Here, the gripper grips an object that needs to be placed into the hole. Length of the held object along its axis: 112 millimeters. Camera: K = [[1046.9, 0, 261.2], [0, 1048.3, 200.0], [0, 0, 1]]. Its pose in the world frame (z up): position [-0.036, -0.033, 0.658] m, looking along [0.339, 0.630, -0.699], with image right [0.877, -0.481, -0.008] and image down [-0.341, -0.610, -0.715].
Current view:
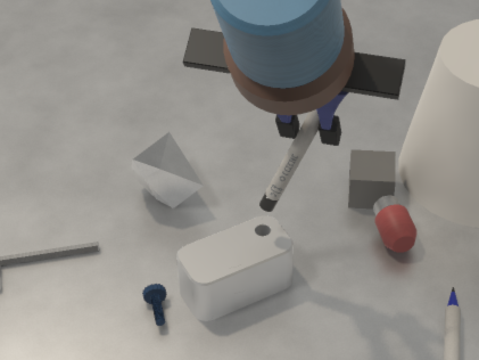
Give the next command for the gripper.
Tilt the object's upper end 22 degrees left, pivoting on its lower end. Move the object 2.1 mm left and 2.5 mm to the far side. Then slide it straight in.
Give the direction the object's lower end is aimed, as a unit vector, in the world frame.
[-0.31, 0.19, -0.93]
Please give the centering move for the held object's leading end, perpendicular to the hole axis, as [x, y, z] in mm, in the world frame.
[-0.6, 3.2, 0.0]
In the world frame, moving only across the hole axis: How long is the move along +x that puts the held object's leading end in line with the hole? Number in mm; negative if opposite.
-0.6
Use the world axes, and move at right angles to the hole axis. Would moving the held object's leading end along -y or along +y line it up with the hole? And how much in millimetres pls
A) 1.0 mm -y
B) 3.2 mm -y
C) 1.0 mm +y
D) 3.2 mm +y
D
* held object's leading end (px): (265, 207)
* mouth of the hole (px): (262, 230)
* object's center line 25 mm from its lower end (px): (281, 178)
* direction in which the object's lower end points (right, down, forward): [-0.36, 0.66, 0.66]
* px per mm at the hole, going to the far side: 1.2
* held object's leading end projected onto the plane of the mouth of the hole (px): (266, 233)
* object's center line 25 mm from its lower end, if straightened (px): (265, 176)
